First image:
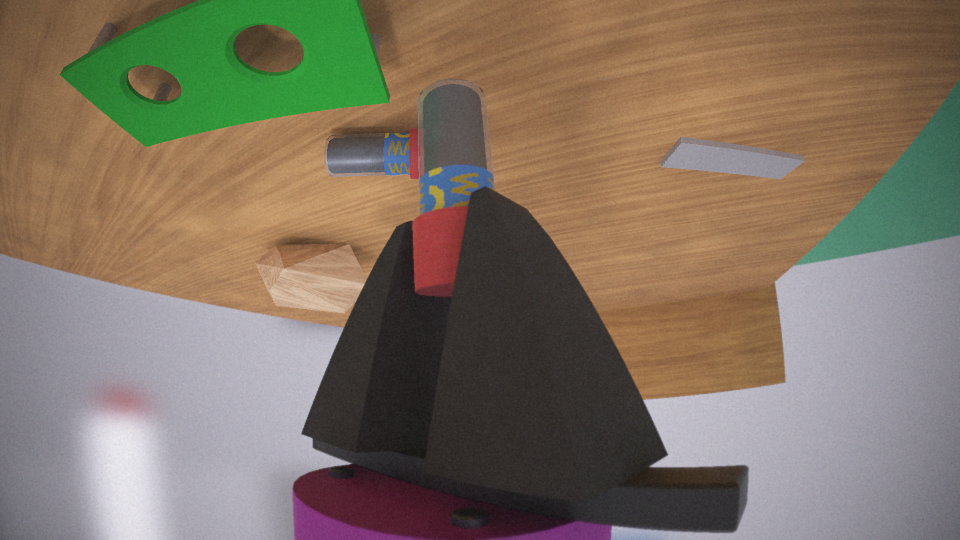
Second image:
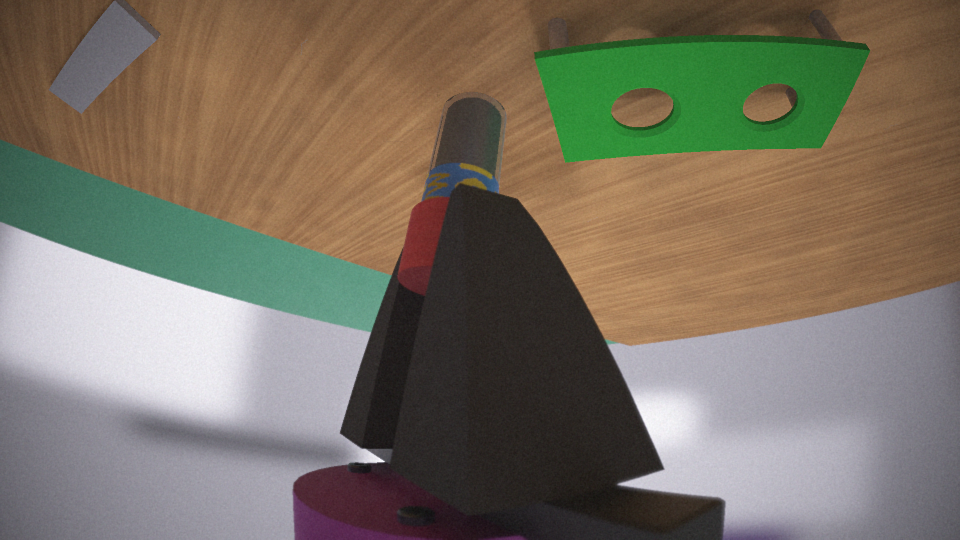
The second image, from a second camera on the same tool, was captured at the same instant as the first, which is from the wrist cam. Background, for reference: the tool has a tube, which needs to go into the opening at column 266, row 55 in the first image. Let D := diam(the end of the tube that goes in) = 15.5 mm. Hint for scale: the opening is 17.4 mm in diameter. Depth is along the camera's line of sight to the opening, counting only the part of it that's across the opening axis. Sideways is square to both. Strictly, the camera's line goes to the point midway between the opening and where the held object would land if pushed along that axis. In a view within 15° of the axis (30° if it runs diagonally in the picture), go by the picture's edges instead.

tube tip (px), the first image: [451, 96]
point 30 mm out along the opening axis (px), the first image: [233, 169]
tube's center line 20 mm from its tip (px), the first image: [455, 174]
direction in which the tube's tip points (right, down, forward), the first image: [-0.07, -0.98, 0.19]
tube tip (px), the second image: [474, 112]
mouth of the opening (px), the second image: [643, 114]
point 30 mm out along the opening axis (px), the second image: [662, 214]
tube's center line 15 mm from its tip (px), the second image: [466, 160]
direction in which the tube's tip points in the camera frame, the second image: [0.12, -0.92, 0.37]
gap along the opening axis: 6.0 mm
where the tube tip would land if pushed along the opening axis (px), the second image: [476, 95]
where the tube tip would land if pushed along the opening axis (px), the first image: [451, 77]
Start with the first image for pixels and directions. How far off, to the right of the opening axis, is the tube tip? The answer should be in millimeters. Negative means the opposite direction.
44.0
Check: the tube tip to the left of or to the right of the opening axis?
right
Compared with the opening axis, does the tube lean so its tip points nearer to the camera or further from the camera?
nearer
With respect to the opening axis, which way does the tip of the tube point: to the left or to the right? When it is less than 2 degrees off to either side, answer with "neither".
left
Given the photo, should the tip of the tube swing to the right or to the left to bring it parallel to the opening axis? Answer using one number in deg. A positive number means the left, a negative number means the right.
-3.7
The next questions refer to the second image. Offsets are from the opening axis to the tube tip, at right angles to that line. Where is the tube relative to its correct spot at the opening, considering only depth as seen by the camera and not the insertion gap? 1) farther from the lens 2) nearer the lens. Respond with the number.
2
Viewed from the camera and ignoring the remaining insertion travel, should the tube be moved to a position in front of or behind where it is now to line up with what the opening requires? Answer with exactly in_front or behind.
behind
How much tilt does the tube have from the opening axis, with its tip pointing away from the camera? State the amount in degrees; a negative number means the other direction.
3.4
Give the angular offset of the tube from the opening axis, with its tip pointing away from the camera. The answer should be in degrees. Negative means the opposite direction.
3.4
